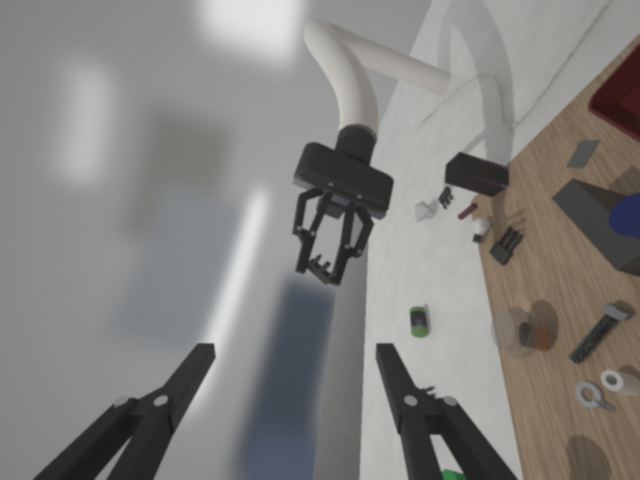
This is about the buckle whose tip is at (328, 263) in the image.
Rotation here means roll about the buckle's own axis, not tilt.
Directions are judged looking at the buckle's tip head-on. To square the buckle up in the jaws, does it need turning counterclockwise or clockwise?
Counterclockwise
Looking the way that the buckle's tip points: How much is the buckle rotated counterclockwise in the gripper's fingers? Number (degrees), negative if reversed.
23
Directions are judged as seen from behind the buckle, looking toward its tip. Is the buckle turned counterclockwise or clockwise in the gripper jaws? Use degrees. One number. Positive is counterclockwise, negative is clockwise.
23
